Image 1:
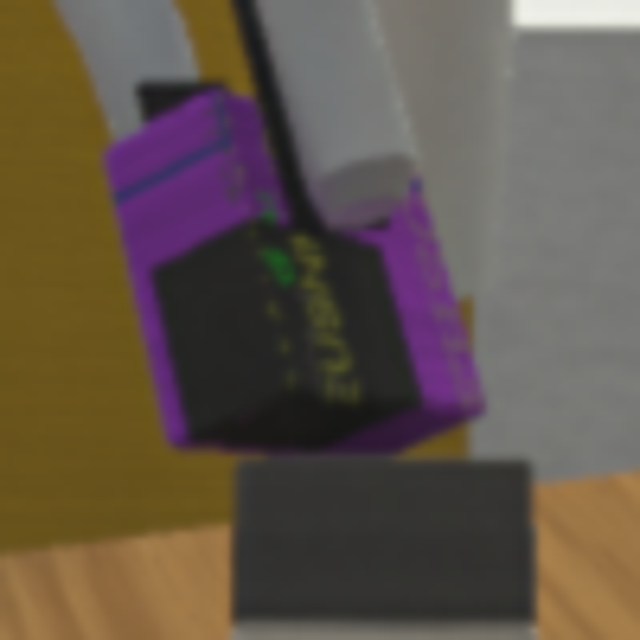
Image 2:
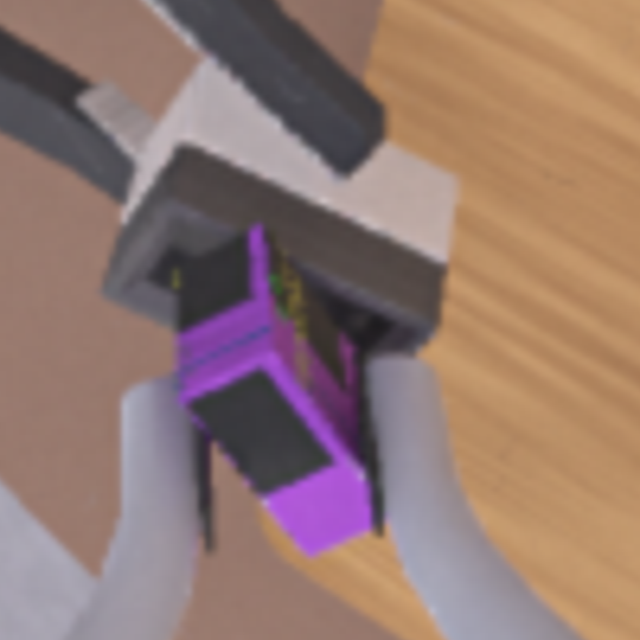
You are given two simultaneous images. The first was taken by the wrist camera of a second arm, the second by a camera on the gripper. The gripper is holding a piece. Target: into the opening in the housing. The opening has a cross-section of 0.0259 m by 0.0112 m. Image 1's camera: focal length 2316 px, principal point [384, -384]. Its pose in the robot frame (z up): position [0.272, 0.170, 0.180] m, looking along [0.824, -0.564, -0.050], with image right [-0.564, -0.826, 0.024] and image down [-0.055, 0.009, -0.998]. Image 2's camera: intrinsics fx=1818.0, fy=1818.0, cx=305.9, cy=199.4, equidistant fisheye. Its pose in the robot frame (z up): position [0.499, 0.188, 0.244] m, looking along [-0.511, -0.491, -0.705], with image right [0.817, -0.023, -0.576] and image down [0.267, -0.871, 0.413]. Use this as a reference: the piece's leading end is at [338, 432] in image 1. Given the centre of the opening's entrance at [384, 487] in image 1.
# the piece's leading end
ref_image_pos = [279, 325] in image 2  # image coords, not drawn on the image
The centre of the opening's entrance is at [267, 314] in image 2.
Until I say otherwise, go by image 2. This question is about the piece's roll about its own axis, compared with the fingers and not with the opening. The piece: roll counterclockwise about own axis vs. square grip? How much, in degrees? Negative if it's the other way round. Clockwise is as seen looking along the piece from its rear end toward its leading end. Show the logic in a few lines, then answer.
Across its leading end, its midline runs from [240, 344] to [318, 306]
Square in the fingers, that would run from [234, 329] to [324, 321]
So it's rolled about 26° counterclockwise
Answer: 26
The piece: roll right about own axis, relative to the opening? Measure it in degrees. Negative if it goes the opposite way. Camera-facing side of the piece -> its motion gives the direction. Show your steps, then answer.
Across its leading end, its midline runs from [240, 344] to [318, 306]
Matched to the opening, that would run from [258, 357] to [300, 293]
So it's rolled about 33° right
Answer: 33
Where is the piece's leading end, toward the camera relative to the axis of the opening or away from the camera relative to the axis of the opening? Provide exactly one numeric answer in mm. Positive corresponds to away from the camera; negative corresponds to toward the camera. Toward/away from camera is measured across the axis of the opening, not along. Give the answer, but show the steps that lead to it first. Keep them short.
Image 2: leading end at [279, 325], opening at [267, 314]
Image 1: leading end at [338, 432], opening at [384, 487]
Let g be the gap along the axis, d the offset away from image 2's camera, and s the offset to the right in image 2
s ≈ 1.5 mm
In image 2 it looks 0.9 mm out along the axis: 0.76 g + 0.65 d = 0.9
In image 1 it looks -3.2 mm across the axis (right is positive): 0.95 d - 0.32 s = -3.2
Solving: g = 3.6 mm, d = -2.9 mm
Answer: -2.9
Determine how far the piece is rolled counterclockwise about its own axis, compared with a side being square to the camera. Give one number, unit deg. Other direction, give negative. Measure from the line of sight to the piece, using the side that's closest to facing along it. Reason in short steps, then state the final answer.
Across its leading end, its midline runs from [240, 344] to [318, 306]
Square to the camera, that would run from [234, 329] to [324, 321]
So it's rolled about 26° counterclockwise
Answer: 26
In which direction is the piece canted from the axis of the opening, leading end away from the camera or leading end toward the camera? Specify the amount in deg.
Away, 13°
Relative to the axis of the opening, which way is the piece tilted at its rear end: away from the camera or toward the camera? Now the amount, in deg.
Toward, 13°
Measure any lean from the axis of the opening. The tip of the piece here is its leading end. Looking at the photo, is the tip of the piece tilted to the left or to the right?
To the left.
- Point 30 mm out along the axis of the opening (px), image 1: [384, 58]
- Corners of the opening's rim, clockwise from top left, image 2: [181, 235], [396, 334], [347, 387], [139, 293]
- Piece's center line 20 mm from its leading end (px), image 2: [290, 451]
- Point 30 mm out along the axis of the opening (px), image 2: [218, 541]
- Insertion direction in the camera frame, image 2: [0.15, -0.70, 0.70]
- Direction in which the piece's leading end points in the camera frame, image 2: [-0.07, -0.55, 0.83]
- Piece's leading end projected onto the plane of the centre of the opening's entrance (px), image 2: [284, 300]
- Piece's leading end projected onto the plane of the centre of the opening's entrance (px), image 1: [337, 488]
